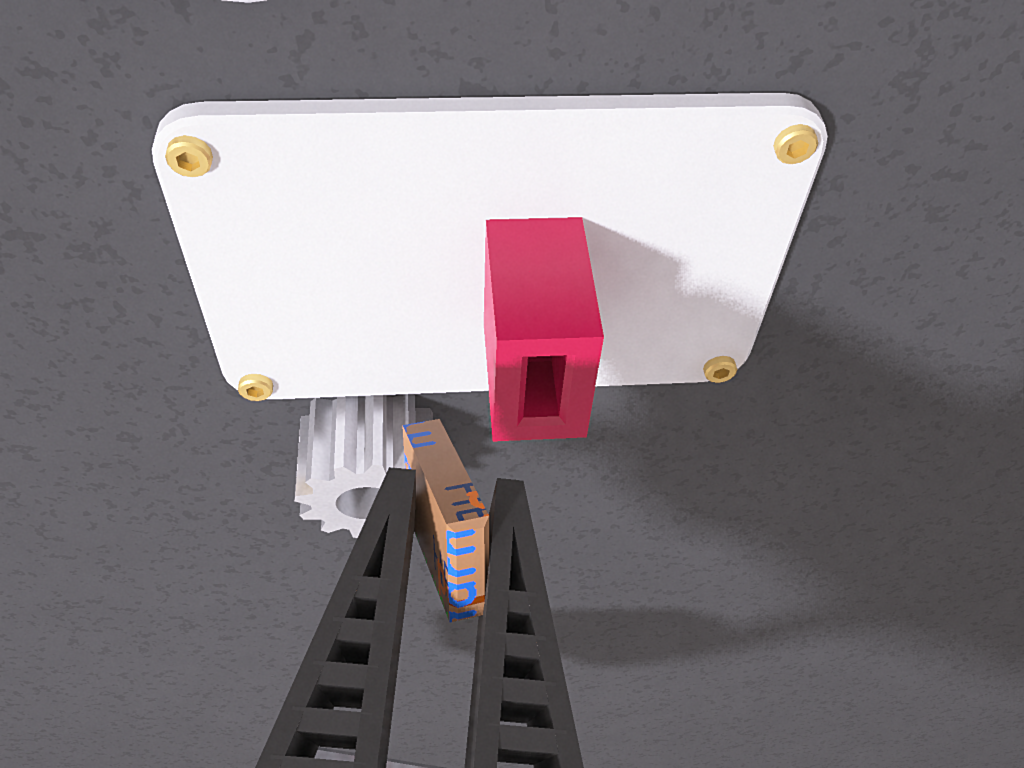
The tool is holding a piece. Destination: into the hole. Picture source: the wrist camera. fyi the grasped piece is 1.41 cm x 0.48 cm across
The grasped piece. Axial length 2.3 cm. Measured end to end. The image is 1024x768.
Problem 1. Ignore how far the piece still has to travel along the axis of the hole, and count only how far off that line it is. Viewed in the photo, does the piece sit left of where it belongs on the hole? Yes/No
Yes

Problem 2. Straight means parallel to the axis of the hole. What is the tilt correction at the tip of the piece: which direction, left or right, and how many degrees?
Right, 15°

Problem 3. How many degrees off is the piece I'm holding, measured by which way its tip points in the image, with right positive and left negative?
-15°

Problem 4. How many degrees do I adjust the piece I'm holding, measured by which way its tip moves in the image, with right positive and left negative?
15°

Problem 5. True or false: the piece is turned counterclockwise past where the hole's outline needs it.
False

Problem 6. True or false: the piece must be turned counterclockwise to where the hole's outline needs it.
True

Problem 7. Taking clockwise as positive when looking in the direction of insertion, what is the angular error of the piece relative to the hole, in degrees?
3°

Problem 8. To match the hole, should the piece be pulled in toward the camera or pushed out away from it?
Pushed out

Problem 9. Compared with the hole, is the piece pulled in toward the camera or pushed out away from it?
Pulled in

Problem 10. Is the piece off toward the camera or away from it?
toward

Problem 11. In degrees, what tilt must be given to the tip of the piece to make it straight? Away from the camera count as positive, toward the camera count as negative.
-22°

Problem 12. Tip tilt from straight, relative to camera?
22° away from the camera.

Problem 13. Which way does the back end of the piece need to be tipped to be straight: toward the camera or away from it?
The back end needs to be tipped away from the camera.
